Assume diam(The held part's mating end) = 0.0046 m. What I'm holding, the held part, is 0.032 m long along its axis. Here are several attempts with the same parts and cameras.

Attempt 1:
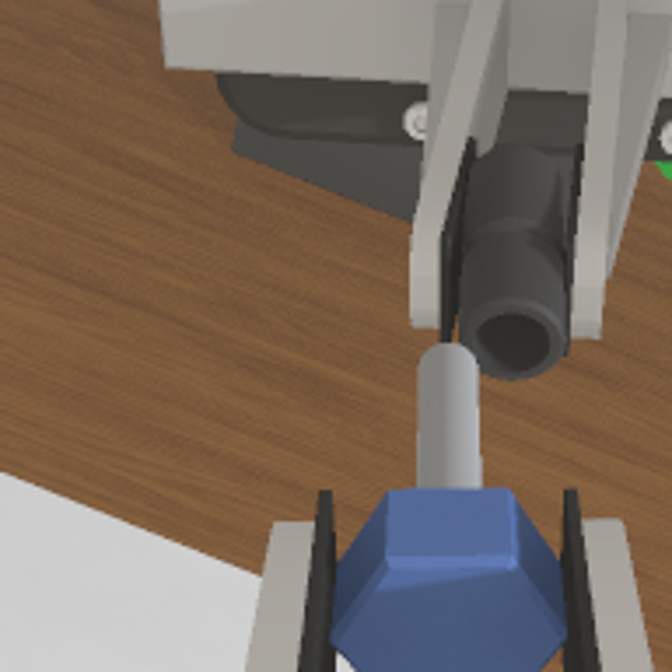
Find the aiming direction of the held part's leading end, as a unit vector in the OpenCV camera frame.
[-0.05, -0.57, 0.82]

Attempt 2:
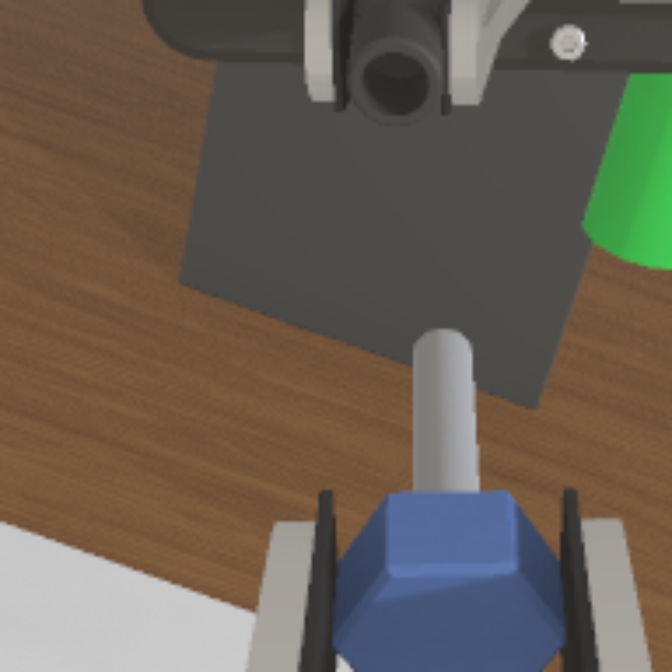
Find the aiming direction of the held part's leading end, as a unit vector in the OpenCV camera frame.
[-0.06, -0.61, 0.79]

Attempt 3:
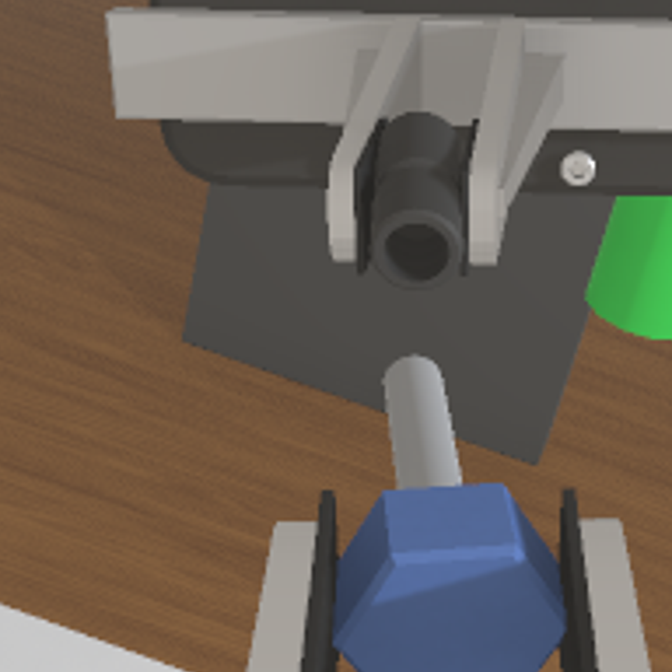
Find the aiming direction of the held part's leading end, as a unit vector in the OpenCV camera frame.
[-0.15, -0.52, 0.84]

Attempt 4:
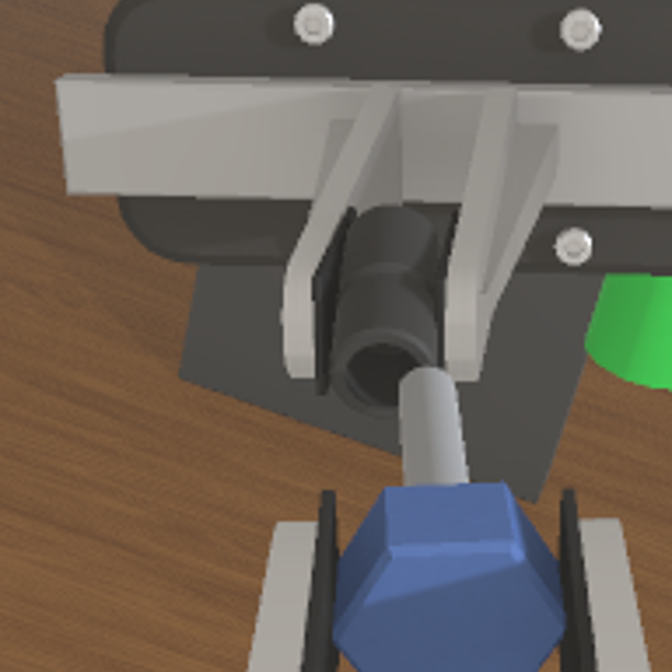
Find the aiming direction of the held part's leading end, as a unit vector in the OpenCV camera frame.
[-0.11, -0.49, 0.86]

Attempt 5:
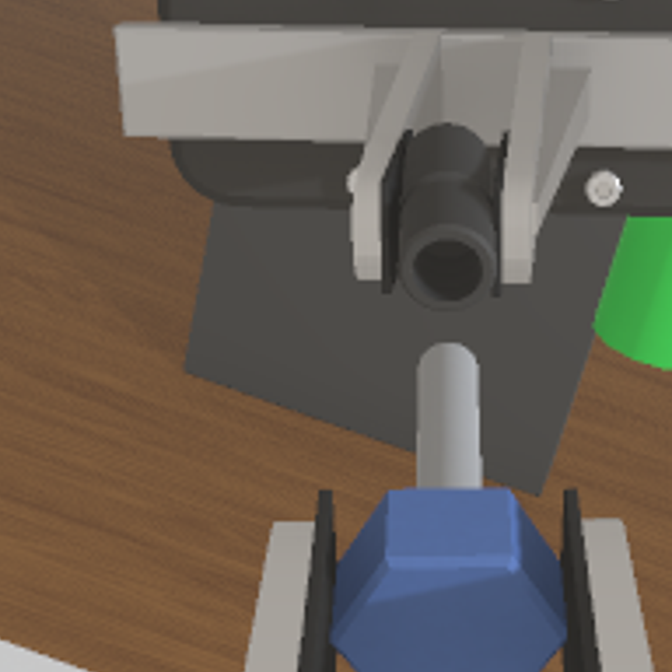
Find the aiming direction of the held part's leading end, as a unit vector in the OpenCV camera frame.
[-0.05, -0.57, 0.82]

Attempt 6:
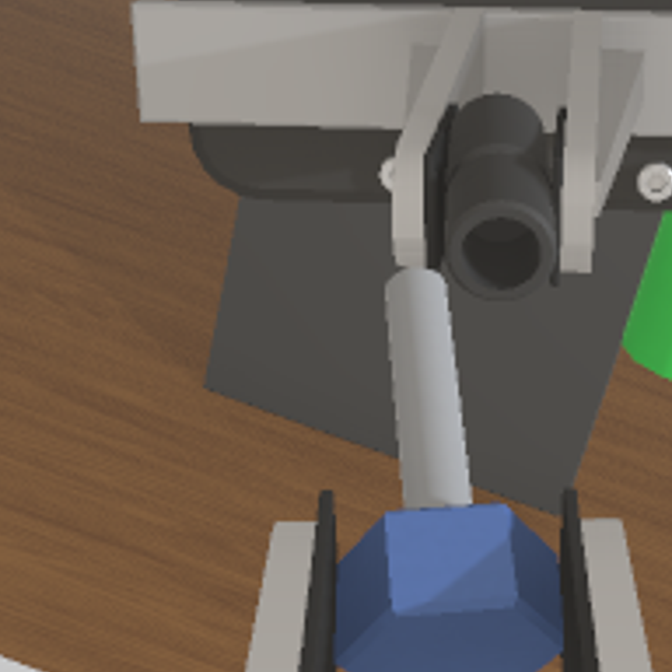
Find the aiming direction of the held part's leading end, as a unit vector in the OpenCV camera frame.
[-0.12, -0.79, 0.59]

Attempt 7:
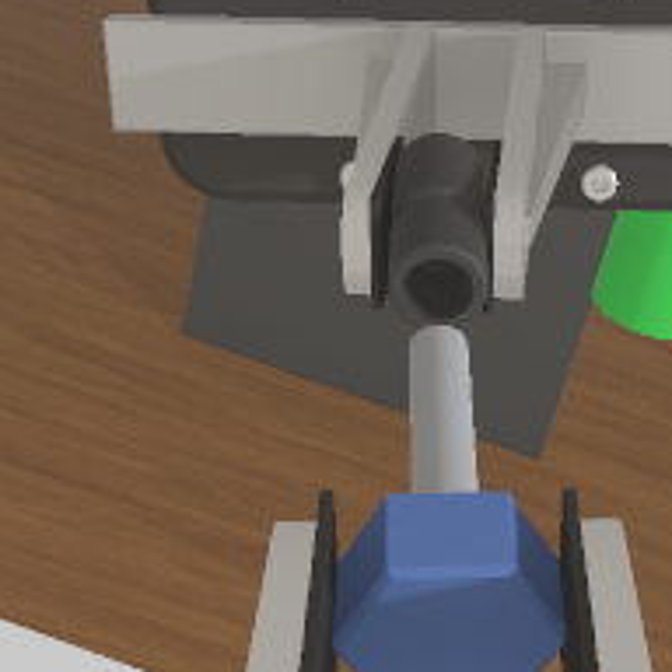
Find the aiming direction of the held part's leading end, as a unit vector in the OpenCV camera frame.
[-0.07, -0.62, 0.78]

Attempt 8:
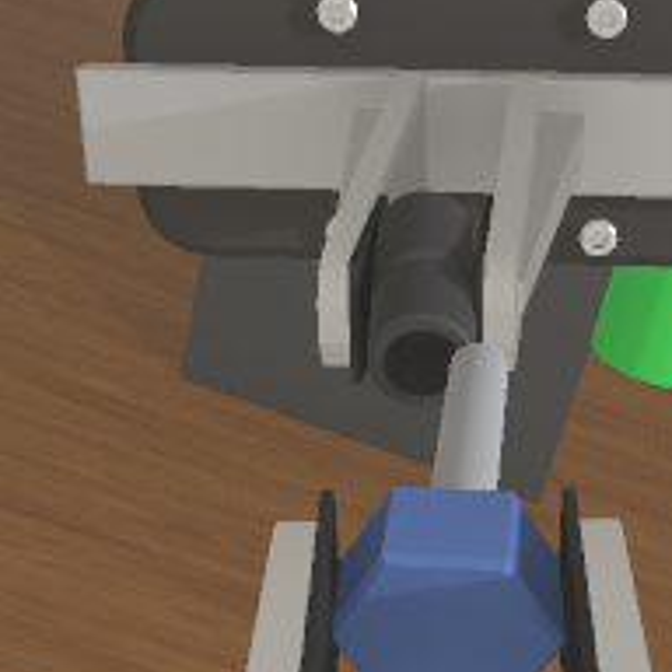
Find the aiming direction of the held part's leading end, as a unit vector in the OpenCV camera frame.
[0.04, -0.57, 0.82]
